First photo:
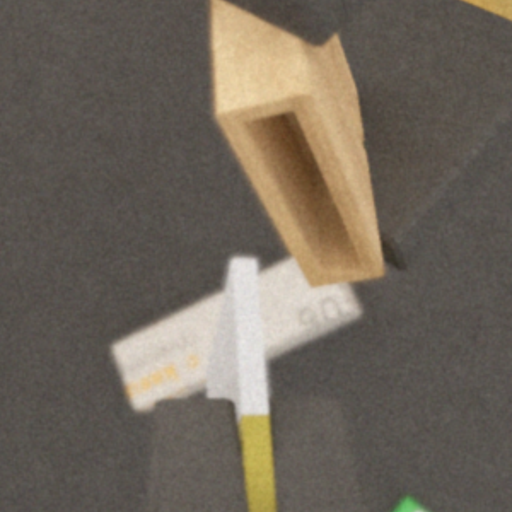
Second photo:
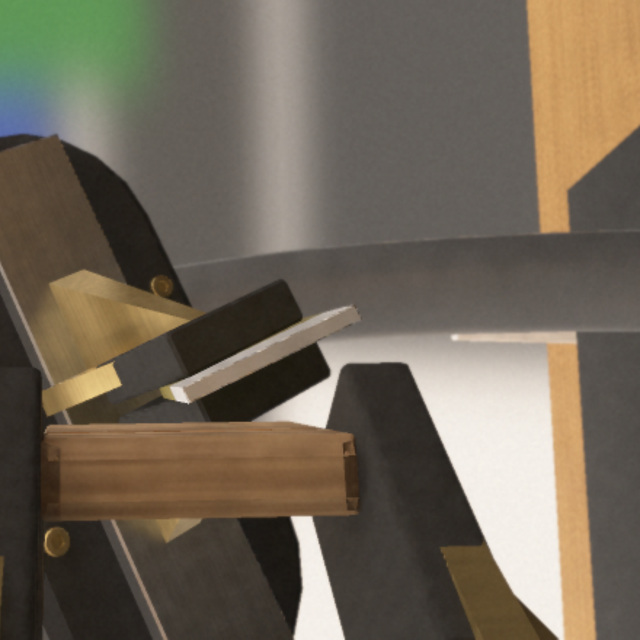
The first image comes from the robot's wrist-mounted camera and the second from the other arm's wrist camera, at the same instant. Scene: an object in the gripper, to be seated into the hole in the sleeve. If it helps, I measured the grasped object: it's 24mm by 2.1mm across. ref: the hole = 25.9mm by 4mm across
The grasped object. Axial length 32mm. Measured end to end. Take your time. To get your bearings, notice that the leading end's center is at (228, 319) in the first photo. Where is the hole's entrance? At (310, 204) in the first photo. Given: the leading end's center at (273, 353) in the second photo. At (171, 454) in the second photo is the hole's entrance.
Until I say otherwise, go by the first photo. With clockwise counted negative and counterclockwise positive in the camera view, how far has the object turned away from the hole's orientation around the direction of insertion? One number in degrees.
-24.2°

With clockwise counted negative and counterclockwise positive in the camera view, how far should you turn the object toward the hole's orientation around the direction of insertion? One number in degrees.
+24.2°

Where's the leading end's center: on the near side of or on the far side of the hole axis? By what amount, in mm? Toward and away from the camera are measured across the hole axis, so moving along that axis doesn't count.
15.5 mm to the far side

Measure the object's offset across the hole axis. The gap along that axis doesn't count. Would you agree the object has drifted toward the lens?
No
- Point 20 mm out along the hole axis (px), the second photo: (154, 442)
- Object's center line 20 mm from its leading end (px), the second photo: (242, 357)
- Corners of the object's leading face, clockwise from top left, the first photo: (231, 257), (255, 257), (225, 369), (206, 369)
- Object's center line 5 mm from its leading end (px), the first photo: (231, 367)
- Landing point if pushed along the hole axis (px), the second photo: (278, 352)

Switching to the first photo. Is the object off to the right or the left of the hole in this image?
The left

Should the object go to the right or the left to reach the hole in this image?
The right

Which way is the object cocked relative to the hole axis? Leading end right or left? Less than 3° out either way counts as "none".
none

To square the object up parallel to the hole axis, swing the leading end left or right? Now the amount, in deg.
0.4° right
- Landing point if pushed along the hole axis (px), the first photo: (227, 297)
